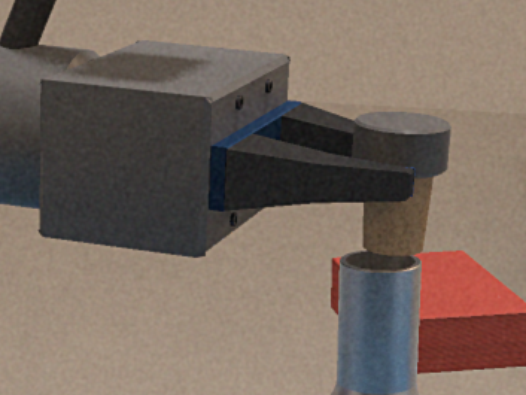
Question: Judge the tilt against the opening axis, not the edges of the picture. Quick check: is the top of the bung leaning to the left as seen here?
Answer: No.
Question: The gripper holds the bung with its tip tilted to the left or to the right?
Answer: The tip is tilted to the left.
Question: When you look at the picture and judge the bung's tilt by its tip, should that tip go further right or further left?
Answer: The tip should go further right.
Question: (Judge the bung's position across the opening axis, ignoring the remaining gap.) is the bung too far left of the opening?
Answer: no
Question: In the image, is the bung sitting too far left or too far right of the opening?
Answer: Right
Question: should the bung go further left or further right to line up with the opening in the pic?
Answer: further left
